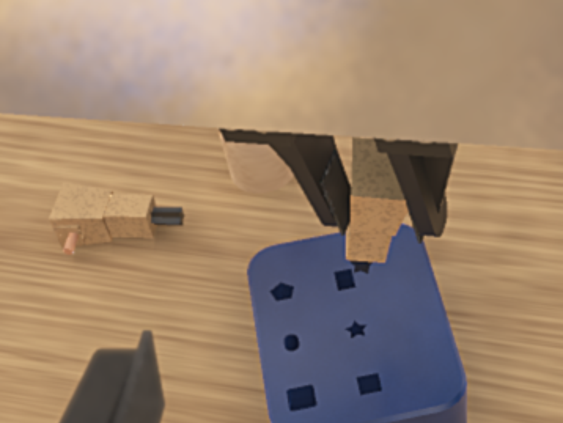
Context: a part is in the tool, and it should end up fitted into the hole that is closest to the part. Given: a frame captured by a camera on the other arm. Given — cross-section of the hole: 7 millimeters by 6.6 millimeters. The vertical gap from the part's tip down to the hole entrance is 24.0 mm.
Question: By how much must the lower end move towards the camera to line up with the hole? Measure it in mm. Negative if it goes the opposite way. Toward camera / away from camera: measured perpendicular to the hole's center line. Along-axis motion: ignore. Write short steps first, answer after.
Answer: Lower end at (360, 265), hole at (356, 329)
Gap along the axis ≈ 24.0 mm
Pushed straight in, it lands at (367, 319)
Its miss has a component of 8.6 px farther from the camera
Scale that way ≈ 2.64 px/mm
Offset = 8.6 / 2.64 = 3.3 mm
Final answer: 3.3
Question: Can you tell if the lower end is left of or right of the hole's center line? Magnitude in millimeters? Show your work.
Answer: Lower end at (360, 265), hole at (356, 329)
Gap along the axis ≈ 24.0 mm
Pushed straight in, it lands at (367, 319)
Its miss has a component of 12.7 px right
Scale that way ≈ 3.38 px/mm
Offset = 12.7 / 3.38 = 3.8 mm
Final answer: right, 3.8 mm
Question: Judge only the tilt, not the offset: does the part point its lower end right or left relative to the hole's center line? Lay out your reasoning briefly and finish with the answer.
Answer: Lower end at (360, 265)
30 mm back along its center line: (375, 201)
If it were straight, that would be at (350, 187)
The difference has a component of 22.2 px right
At about 3.93 px/mm, that's 22.2 / 3.93 = 5.6 mm
Its tail end leans asin(5.6 / 30) = 11° that way, so its lower end points left
Final answer: left
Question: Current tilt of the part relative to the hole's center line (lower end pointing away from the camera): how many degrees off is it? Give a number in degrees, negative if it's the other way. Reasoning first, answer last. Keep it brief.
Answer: Lower end at (360, 265)
30 mm back along its center line: (375, 201)
If it were straight, that would be at (350, 187)
The difference has a component of 13.9 px closer to the camera
At about 2.75 px/mm, that's 13.9 / 2.75 = 5.1 mm
Its tail end leans asin(5.1 / 30) = 10° that way, so its lower end points farther from the camera
Final answer: 10
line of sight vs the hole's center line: 38°
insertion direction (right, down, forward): [0.07, 0.63, 0.77]
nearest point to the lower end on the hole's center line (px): (348, 276)
